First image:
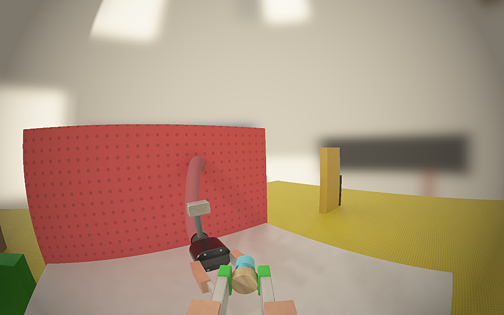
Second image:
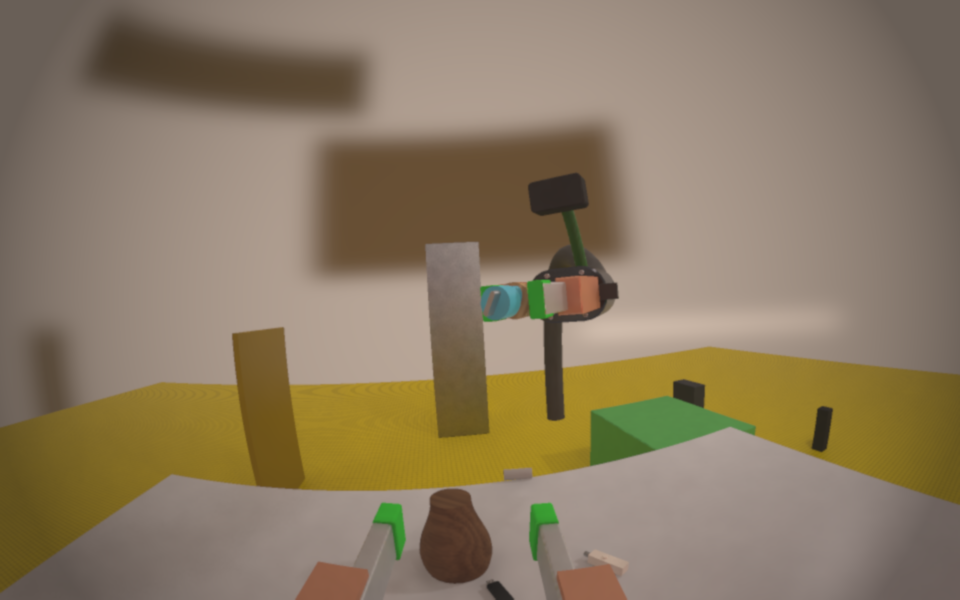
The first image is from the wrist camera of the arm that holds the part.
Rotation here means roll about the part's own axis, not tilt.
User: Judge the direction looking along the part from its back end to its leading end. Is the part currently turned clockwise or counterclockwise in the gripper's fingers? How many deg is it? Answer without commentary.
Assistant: counterclockwise, 28°

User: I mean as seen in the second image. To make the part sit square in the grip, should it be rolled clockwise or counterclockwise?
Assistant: counterclockwise
